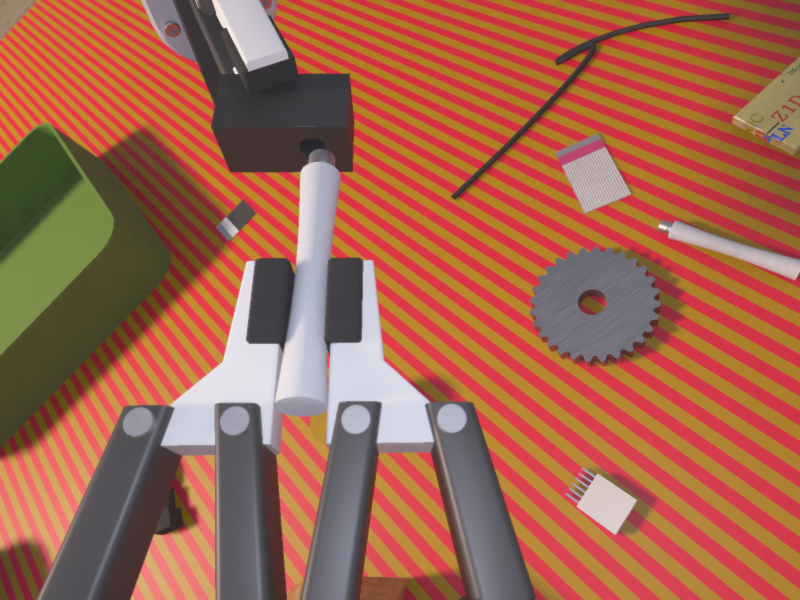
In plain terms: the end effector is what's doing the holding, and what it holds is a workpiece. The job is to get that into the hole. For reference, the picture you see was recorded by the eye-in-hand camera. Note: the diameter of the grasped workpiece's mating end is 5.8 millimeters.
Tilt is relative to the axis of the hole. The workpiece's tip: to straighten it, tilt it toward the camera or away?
Toward, by 7.3°.

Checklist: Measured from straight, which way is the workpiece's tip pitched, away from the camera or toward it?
The tip is pitched 7.3° away from the camera.

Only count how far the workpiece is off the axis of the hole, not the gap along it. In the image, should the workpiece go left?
Yes

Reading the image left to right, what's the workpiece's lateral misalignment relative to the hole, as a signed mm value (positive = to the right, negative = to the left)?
+2.1 mm

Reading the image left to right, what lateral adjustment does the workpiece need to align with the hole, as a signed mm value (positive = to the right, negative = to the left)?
-2.1 mm

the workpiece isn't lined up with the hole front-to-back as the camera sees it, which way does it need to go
back, away from the camera

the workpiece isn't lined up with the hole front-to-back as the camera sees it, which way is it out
forward, toward the camera
